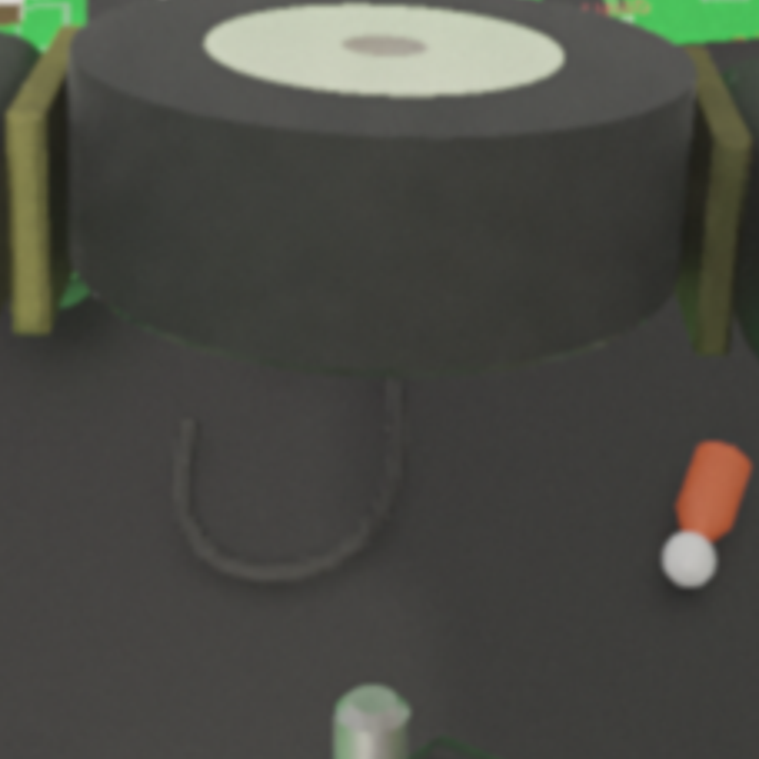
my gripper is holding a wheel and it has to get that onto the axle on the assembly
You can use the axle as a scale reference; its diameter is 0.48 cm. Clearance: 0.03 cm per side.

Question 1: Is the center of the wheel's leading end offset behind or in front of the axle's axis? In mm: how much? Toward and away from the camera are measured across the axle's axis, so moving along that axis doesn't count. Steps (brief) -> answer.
Leading end at [375, 254], axle at [372, 699]
Gap along the axis ≈ 29.3 mm
Pushed straight on, it lands at [361, 664]
Its miss has a component of 34.9 px away from the viewer
Scale that way ≈ 8.76 px/mm
Offset = 34.9 / 8.76 = 4.0 mm
=> 4.0 mm behind
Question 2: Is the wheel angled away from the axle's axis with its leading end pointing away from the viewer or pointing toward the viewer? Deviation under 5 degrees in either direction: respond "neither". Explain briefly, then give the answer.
Leading end at [375, 254]
10 mm back along its center line: [382, 104]
If it were straight, that would be at [381, 104]
The difference has a component of 0.5 px toward the viewer
At about 4.17 px/mm, that's 0.5 / 4.17 = 0.1 mm
Its back end leans asin(0.1 / 10) = 1° that way, so its leading end points away from the viewer
=> neither
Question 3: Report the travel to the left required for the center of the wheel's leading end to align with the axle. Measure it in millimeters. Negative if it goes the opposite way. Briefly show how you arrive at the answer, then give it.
Leading end at [375, 254], axle at [372, 699]
Gap along the axis ≈ 29.3 mm
Pushed straight on, it lands at [361, 664]
Its miss has a component of 12.8 px to the left
Scale that way ≈ 14.99 px/mm
Offset = 12.8 / 14.99 = 0.9 mm
=> -0.9
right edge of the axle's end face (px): [396, 699]
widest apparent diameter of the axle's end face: 48 px
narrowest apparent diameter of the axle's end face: 28 px
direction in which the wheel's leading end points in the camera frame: [-0.05, 0.98, 0.22]
